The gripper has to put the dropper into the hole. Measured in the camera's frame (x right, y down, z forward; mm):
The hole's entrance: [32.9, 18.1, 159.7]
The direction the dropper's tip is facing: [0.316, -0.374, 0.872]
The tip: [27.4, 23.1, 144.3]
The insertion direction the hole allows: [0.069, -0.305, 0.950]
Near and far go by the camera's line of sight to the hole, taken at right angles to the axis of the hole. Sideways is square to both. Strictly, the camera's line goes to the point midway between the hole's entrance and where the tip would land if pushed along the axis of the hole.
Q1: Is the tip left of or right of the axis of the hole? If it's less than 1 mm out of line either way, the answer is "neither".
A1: Left

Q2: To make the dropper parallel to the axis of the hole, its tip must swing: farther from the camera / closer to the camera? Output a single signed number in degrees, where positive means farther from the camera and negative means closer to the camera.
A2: 1

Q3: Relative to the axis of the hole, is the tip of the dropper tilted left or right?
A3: Right
